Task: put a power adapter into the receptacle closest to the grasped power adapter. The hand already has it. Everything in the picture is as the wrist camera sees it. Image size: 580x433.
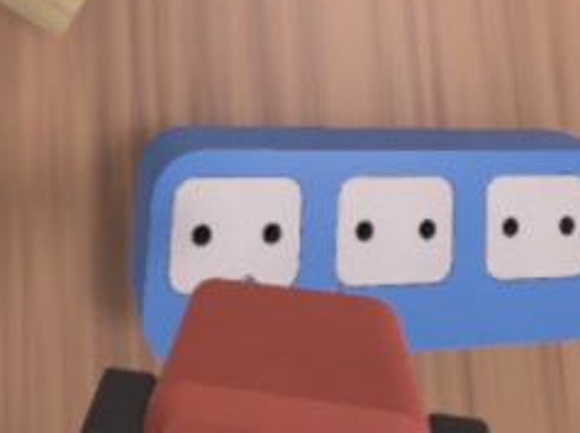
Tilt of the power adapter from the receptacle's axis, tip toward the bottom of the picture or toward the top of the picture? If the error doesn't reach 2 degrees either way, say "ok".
Down
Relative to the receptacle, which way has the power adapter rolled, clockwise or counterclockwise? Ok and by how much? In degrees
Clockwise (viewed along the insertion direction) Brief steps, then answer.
Across its tip, its midline runs from [238, 284] to [350, 297]
Matched to the receptacle, that would run from [238, 284] to [350, 297]
So it's rolled about 0°
=> 0 degrees
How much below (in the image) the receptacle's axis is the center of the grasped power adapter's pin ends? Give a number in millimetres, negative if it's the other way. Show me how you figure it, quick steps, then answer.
Tip at [294, 291], receptacle at [237, 234]
Gap along the axis ≈ 39.7 mm
Pushed straight in, it lands at [241, 220]
Its miss has a component of 14.1 px toward the top of the picture
Scale that way ≈ 4.06 px/mm
Offset = 14.1 / 4.06 = 3.5 mm
=> -3.5
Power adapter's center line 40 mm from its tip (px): [289, 400]
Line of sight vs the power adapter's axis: 21 degrees
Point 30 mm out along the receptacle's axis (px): [274, 287]
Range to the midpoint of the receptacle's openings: 21.1 cm
